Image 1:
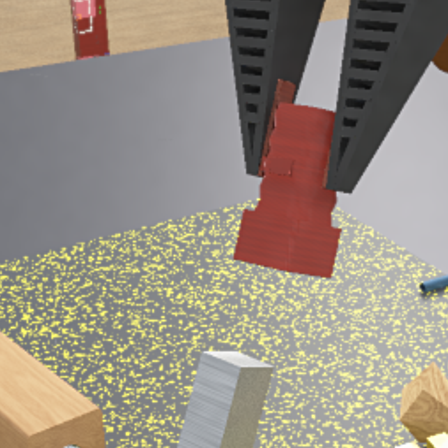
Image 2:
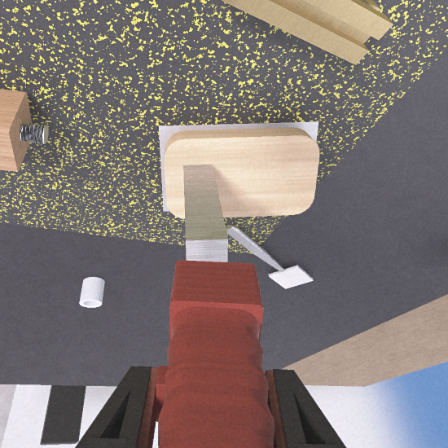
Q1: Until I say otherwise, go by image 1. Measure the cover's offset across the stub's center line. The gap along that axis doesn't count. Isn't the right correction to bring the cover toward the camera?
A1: Yes
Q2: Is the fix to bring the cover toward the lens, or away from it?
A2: Toward the lens, 7.7 mm.
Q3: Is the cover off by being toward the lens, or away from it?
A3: Away from the lens, 7.7 mm.
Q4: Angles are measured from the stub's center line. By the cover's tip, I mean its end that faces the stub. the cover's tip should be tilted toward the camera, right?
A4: no
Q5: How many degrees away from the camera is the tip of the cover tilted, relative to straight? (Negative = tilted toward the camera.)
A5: -5°
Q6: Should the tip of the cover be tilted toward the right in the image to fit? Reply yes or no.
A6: no
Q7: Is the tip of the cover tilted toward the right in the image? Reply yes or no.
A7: yes
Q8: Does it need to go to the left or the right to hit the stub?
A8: left
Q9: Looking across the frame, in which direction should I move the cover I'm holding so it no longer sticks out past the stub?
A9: To the left.
